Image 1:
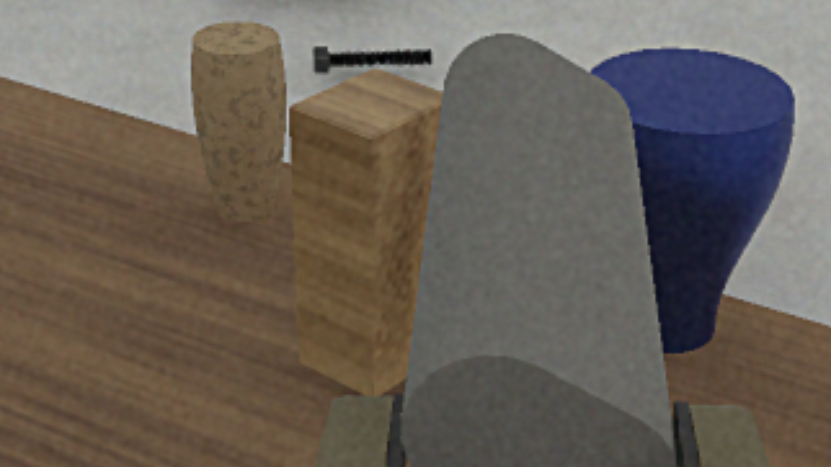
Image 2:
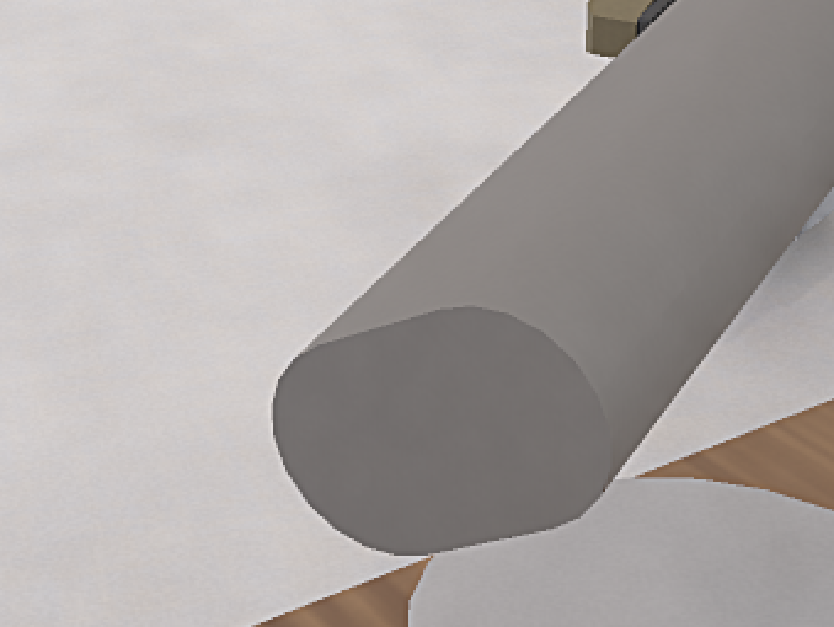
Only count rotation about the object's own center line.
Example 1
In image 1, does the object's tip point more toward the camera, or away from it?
Away
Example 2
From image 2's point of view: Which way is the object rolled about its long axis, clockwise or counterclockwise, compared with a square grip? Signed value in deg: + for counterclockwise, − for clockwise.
29.4
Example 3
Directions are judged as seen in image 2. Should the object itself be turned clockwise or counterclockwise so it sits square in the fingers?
Clockwise
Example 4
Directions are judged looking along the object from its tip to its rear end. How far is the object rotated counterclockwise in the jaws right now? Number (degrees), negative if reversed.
29.4
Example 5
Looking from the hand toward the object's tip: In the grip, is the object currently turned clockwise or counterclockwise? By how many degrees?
29.4 deg clockwise
